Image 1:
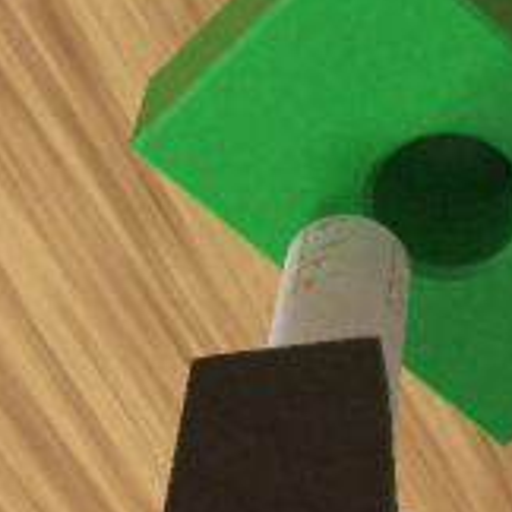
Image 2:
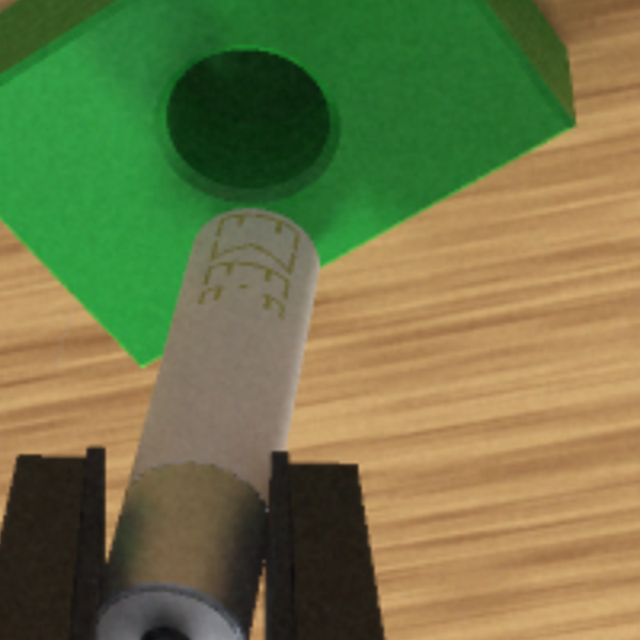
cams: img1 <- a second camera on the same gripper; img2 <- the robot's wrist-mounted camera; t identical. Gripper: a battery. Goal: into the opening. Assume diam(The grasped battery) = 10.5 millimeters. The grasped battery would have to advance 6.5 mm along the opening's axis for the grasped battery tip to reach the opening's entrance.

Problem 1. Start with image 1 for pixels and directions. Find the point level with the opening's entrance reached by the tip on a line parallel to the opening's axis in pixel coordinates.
[352, 229]
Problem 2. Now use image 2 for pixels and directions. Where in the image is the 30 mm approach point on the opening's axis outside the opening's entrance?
[226, 356]
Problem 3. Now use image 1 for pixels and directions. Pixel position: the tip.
[348, 269]
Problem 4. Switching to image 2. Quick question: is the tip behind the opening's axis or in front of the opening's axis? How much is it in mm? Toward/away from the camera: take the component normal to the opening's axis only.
Behind, 8 mm
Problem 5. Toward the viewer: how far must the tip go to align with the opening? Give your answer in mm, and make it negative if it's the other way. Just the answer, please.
8
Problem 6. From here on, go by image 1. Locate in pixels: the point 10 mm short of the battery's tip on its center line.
[339, 326]
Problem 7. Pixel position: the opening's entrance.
[448, 206]
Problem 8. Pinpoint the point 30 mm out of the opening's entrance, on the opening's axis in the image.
[438, 412]
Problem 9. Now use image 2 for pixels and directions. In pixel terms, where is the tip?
[255, 259]
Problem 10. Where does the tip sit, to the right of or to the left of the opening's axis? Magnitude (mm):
Right, 2 mm
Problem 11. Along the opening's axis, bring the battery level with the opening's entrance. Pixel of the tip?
[259, 214]
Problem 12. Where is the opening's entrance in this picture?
[247, 126]
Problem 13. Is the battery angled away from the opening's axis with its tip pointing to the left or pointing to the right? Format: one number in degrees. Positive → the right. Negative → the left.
5
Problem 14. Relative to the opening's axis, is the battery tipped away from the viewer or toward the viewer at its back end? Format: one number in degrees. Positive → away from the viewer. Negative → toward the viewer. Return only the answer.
0
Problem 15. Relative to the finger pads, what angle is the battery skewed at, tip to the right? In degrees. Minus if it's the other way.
8
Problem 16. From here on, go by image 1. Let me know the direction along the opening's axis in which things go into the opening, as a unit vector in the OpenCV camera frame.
[0.01, -0.56, 0.83]
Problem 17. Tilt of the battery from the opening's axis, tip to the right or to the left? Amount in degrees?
Right, 1°
